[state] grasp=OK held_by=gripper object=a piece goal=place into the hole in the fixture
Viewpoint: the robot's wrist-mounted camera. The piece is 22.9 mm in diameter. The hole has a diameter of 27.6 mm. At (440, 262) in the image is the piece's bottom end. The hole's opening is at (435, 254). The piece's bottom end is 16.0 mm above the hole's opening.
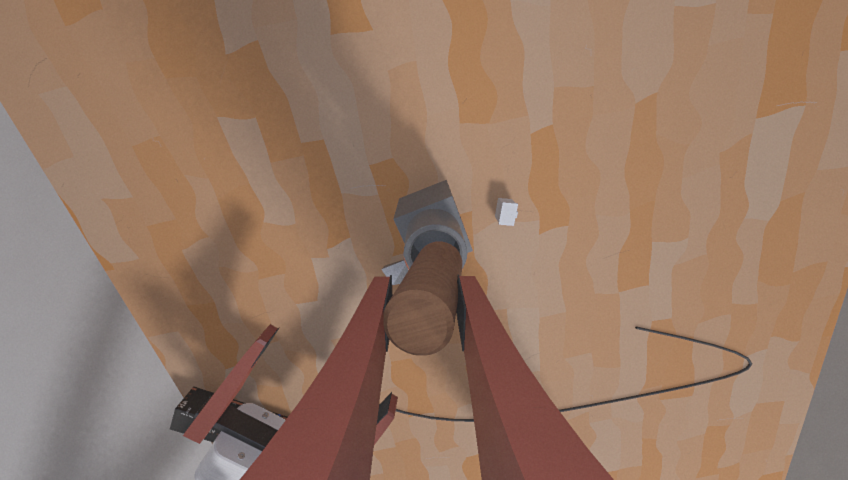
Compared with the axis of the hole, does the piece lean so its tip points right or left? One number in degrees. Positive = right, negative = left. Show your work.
Tip at (440, 262)
50 mm back along its center line: (424, 304)
If it were straight, that would be at (446, 321)
The difference has a component of 19.9 px left
At about 2.77 px/mm, that's 19.9 / 2.77 = 7.2 mm
Its tail end leans asin(7.2 / 50) = 8° that way, so its tip points right
So: 8

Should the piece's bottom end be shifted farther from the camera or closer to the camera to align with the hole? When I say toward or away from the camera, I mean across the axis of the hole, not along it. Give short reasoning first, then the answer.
Tip at (440, 262), hole at (435, 254)
Gap along the axis ≈ 16.0 mm
Pushed straight in, it lands at (438, 249)
Its miss has a component of 4.6 px closer to the camera
Scale that way ≈ 1.65 px/mm
Offset = 4.6 / 1.65 = 2.8 mm
So: farther

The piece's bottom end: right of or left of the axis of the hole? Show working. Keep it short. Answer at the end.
Tip at (440, 262), hole at (435, 254)
Gap along the axis ≈ 16.0 mm
Pushed straight in, it lands at (438, 249)
Its miss has a component of 3.7 px right
Scale that way ≈ 1.81 px/mm
Offset = 3.7 / 1.81 = 2.0 mm
So: right

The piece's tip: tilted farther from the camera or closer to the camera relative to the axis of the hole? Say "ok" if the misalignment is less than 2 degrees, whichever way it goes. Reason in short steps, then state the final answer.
Tip at (440, 262)
50 mm back along its center line: (424, 304)
If it were straight, that would be at (446, 321)
The difference has a component of 17.5 px closer to the camera
At about 2.35 px/mm, that's 17.5 / 2.35 = 7.4 mm
Its tail end leans asin(7.4 / 50) = 9° that way, so its tip points farther from the camera
So: farther
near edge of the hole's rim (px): (433, 231)
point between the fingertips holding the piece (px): (424, 294)
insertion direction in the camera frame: [0.00, -0.37, 0.93]
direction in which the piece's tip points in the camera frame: [0.16, -0.23, 0.96]
